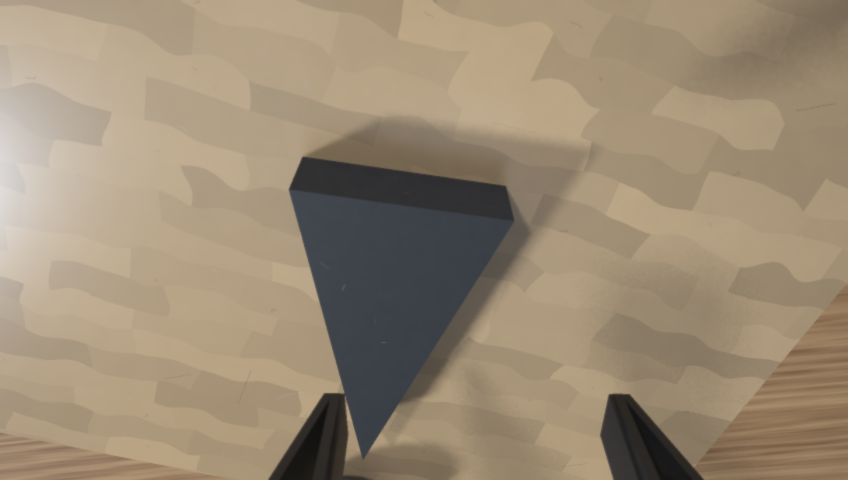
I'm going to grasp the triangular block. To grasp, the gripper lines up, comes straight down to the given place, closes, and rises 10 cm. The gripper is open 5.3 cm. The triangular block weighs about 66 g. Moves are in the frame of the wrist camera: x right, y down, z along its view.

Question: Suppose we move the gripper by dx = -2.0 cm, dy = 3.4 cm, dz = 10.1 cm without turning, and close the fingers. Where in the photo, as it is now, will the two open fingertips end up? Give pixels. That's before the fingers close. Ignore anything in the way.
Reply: (326, 428) and (469, 429)

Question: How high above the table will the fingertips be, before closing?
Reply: 1.4 cm

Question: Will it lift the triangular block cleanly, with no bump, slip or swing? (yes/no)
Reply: yes

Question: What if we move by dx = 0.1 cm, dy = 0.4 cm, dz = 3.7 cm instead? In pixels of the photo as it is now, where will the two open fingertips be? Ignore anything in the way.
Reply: (366, 391) and (565, 391)

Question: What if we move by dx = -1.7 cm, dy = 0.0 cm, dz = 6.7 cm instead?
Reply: (318, 354) and (487, 354)

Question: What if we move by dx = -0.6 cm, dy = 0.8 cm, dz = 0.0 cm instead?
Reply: (319, 451) and (577, 452)

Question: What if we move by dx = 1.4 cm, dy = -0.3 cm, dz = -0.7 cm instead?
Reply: (414, 410) and (686, 411)

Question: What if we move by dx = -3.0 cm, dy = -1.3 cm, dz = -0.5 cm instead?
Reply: (190, 356) and (457, 356)

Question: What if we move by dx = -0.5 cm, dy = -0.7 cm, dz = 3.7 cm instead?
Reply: (345, 347) and (544, 347)
